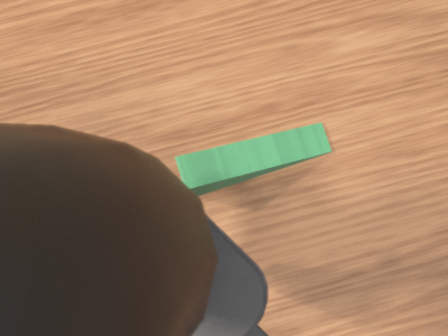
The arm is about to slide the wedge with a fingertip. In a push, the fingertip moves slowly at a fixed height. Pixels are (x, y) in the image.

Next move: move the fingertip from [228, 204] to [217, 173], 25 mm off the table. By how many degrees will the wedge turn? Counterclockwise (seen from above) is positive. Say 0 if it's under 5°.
-14
